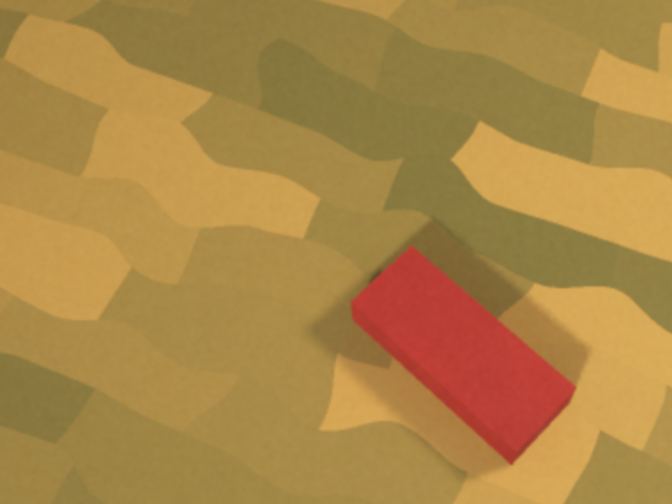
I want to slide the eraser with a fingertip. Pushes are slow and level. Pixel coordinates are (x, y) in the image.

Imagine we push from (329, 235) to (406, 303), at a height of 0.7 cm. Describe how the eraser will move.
It slides along with almost no turn.
